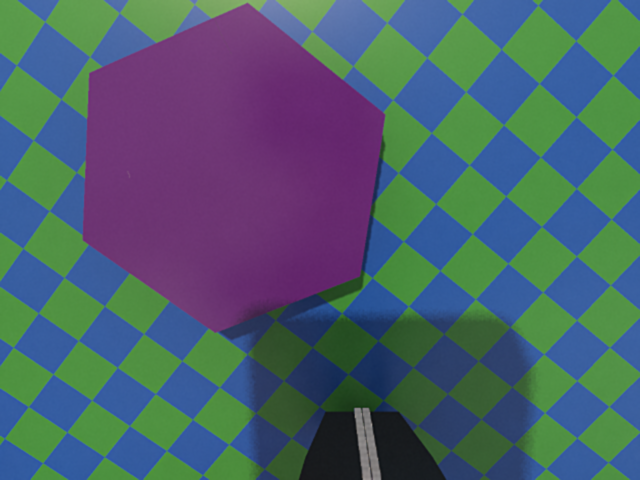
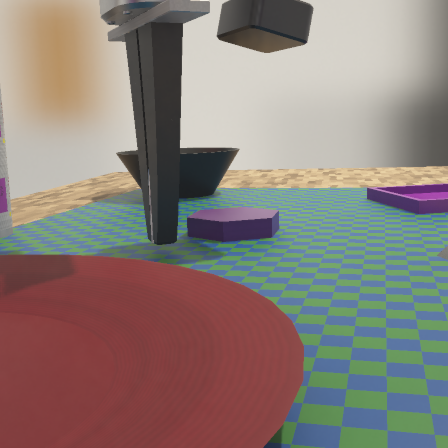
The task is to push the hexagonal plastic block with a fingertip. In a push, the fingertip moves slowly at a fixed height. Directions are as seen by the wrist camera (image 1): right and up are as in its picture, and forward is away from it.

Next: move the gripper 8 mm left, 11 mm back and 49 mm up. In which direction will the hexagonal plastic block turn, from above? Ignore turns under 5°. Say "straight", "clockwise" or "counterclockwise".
counterclockwise

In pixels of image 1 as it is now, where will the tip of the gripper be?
(328, 218)

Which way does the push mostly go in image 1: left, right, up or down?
up

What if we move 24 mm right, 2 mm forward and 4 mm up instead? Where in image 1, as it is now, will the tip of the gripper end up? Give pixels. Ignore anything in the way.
(460, 410)
